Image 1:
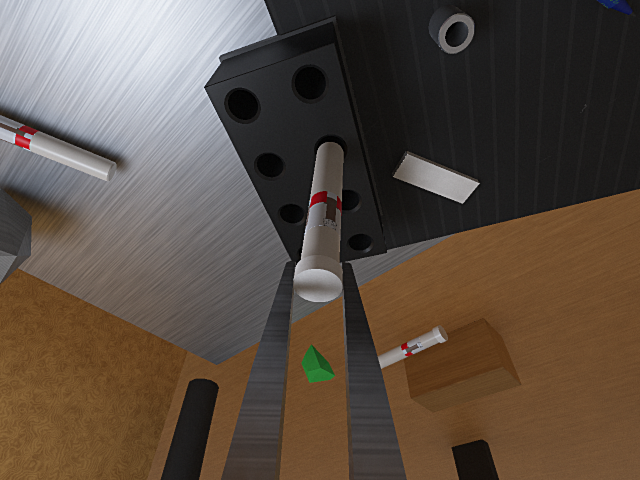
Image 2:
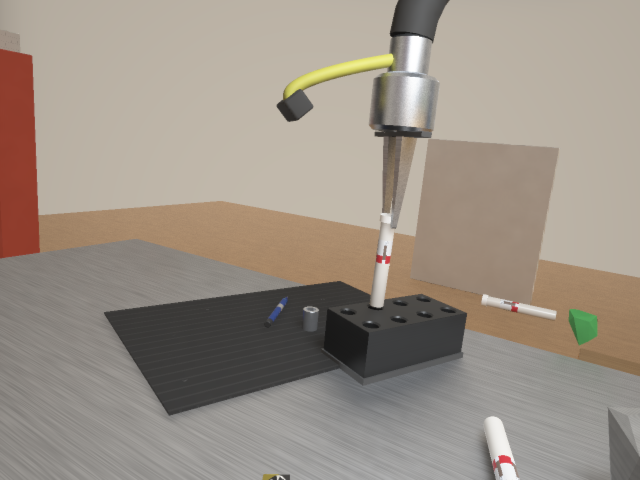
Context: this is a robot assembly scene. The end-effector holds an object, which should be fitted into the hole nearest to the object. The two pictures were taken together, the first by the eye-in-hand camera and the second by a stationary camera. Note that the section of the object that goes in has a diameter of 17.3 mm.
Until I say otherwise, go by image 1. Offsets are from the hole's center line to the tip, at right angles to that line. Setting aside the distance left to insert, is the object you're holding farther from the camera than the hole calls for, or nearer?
Farther
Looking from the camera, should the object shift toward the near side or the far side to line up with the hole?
Near side
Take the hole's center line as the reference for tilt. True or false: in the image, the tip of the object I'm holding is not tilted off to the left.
True
